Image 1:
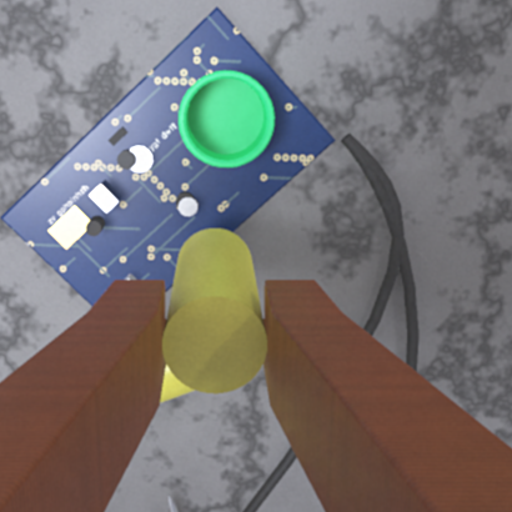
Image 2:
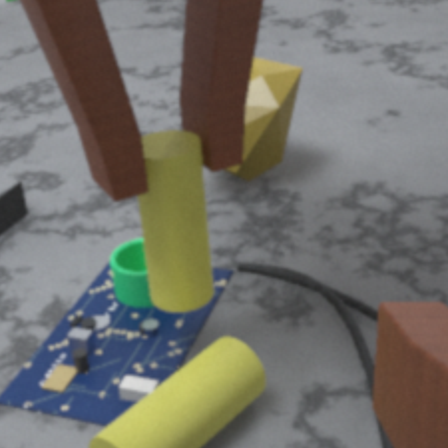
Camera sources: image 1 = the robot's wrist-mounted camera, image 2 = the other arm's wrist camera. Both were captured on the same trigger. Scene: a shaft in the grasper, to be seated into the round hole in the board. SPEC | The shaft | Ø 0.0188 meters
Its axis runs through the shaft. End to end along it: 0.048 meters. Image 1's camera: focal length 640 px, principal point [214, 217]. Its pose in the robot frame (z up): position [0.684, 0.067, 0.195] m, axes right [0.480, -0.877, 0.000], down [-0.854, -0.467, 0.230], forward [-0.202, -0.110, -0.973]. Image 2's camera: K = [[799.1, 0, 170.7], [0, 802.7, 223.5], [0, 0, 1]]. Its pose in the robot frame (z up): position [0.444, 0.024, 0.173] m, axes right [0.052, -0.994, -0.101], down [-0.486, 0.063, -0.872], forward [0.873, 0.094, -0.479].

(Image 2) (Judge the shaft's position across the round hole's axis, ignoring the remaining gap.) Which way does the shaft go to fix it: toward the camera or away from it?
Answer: Away from the camera, 34.2 mm.
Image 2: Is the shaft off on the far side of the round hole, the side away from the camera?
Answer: No
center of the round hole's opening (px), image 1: [226, 120]
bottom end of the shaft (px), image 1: [214, 264]
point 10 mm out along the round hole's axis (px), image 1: [227, 123]
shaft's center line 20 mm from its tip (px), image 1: [214, 291]
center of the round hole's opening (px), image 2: [144, 254]
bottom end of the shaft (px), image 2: [182, 293]
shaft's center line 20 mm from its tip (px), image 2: [175, 235]
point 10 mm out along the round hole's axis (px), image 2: [141, 228]
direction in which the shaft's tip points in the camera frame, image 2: [0.10, 0.87, 0.48]
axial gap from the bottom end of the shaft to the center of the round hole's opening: 5.3 mm
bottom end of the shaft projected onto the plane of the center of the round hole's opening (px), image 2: [183, 308]
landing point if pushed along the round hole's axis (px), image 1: [214, 258]
